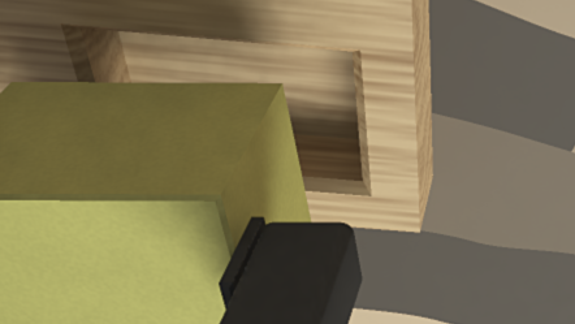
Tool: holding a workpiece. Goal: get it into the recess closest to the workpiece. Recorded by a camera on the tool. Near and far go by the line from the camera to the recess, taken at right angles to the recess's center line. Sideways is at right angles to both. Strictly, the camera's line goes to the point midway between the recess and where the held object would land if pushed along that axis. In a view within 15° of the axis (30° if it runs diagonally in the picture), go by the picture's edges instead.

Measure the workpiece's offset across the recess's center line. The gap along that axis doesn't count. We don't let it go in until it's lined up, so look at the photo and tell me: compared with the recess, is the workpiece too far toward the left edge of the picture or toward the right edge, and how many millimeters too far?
Toward the left edge, 6 mm
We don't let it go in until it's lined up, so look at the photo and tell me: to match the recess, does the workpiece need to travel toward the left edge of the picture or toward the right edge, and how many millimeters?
Toward the right edge, 6 mm
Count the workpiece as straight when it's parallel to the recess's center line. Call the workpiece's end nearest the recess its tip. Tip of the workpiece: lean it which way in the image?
Left
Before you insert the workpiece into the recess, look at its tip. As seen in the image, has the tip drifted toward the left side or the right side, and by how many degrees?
The right side, 3 degrees
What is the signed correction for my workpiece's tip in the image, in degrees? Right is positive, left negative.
-3°
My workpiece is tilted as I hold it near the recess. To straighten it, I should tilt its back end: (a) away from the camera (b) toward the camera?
a
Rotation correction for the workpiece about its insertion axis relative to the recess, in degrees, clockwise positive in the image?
+6
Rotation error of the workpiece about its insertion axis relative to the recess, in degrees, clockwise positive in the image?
-6
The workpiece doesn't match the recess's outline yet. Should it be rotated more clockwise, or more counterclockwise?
It should be rotated more clockwise.
